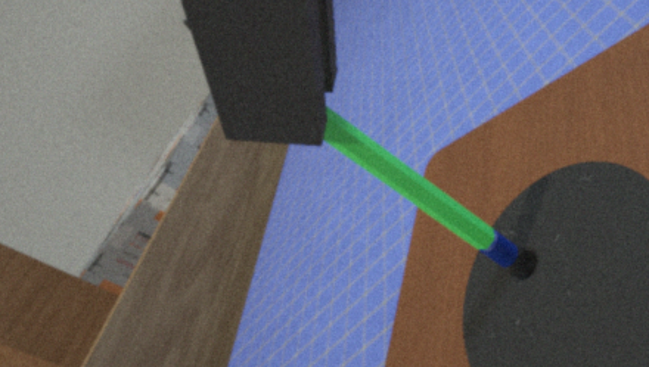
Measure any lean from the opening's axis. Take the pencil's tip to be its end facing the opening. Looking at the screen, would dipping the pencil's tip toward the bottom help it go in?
No

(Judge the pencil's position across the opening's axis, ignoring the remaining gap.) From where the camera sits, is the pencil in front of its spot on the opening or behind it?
behind
